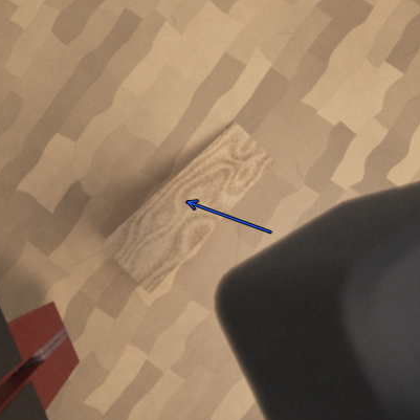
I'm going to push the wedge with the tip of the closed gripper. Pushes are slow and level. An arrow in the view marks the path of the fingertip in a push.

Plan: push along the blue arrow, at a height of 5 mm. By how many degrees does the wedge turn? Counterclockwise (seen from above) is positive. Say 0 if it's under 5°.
42
